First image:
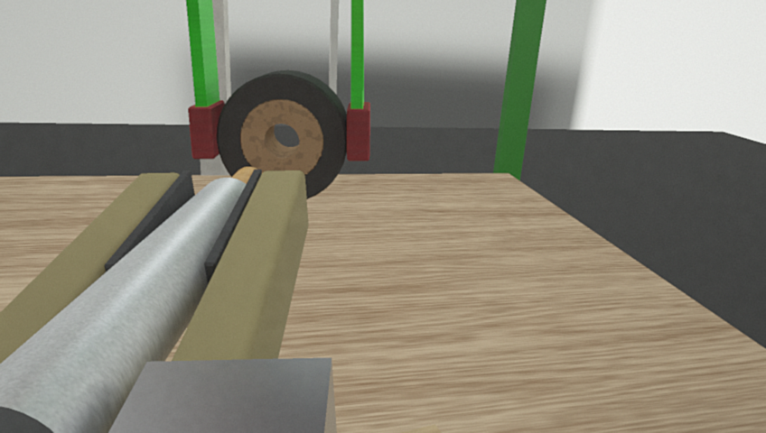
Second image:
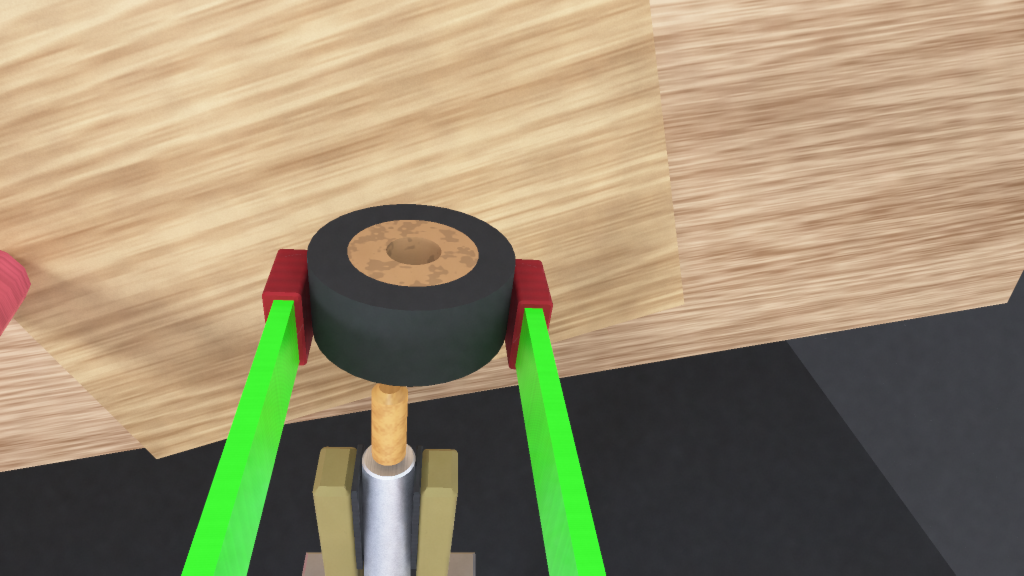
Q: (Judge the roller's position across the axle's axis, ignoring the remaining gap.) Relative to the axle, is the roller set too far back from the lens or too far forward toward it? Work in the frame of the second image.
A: Too far forward toward the lens, 7 mm.
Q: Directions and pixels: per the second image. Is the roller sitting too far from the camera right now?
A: No
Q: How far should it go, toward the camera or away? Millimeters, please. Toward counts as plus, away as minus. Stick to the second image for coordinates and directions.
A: -7 mm
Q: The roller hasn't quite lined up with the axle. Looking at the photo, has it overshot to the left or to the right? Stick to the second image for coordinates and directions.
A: It has overshot to the right.
